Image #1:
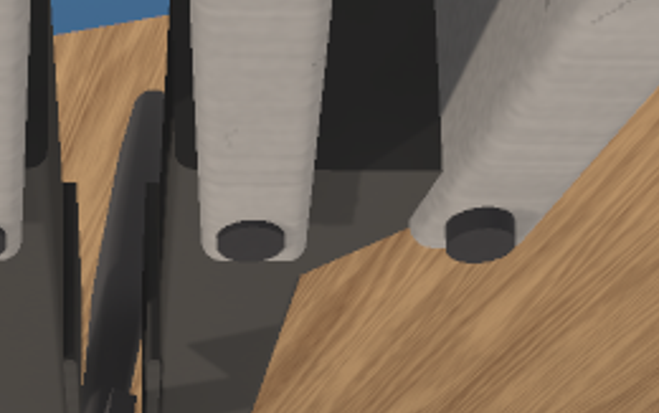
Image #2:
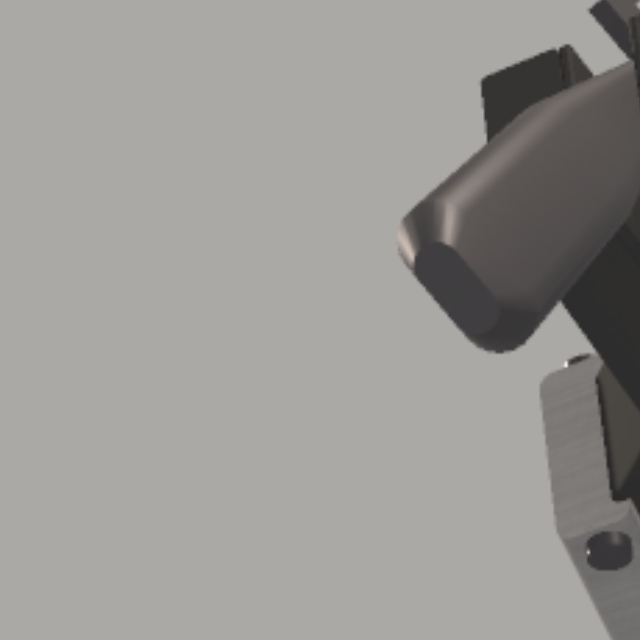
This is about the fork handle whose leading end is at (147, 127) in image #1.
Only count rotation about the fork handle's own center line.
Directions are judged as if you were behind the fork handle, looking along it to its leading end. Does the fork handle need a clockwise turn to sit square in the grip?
No

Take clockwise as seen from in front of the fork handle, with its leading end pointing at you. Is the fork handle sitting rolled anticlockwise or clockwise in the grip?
Anticlockwise

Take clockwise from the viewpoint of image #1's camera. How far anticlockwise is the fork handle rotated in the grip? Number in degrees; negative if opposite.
-17

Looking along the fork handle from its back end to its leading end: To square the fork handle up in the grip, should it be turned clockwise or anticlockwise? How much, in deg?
Anticlockwise, 17°
